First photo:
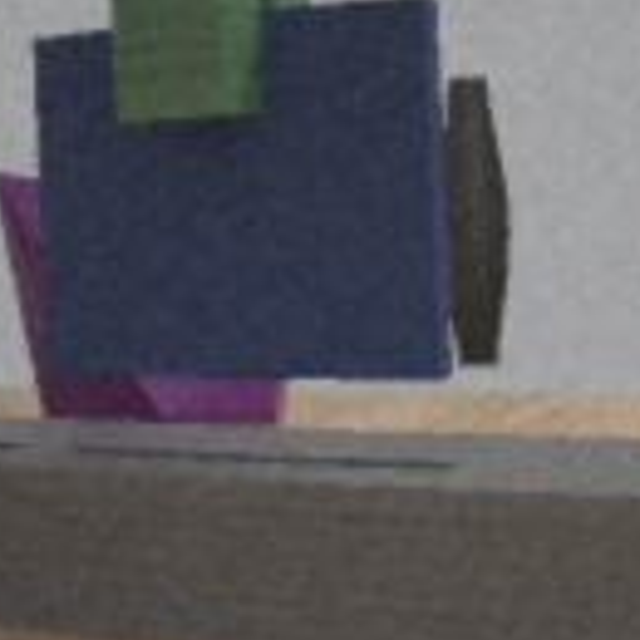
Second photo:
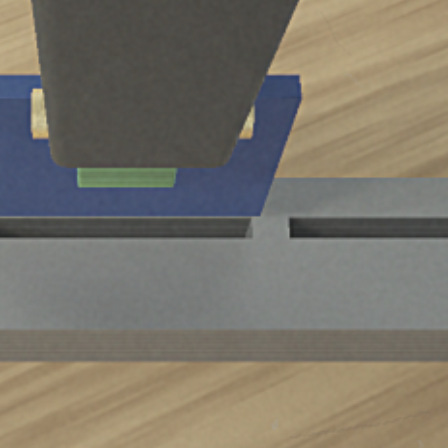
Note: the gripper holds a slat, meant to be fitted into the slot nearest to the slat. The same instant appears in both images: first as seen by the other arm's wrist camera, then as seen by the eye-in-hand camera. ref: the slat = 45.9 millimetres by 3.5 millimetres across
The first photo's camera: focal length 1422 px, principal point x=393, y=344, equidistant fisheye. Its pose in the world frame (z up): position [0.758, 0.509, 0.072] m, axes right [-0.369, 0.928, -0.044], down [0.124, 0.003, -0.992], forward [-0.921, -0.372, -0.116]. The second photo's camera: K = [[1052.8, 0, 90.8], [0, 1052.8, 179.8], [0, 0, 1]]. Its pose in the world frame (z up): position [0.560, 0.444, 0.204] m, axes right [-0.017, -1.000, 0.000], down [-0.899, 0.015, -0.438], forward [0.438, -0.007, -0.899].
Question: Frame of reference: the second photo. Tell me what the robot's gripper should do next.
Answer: It's lined up and straight, so push it straight in.
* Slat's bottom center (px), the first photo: x=238, y=376
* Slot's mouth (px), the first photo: x=243, y=457
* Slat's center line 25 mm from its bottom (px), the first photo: x=226, y=134
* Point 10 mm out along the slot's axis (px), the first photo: x=238, y=362
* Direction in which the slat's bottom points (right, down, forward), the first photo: [0.04, 0.99, 0.11]
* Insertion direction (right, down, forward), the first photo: [0.04, 0.99, 0.12]
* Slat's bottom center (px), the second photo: x=114, y=206
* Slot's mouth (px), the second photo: x=112, y=227
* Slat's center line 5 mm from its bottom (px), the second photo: x=114, y=193
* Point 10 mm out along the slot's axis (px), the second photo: x=114, y=202
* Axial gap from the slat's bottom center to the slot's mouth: 9 mm
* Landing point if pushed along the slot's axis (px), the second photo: x=113, y=228
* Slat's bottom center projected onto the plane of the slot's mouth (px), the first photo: x=243, y=457

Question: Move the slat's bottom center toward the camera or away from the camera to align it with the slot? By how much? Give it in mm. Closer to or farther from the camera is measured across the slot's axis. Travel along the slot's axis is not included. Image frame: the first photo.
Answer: 0 mm
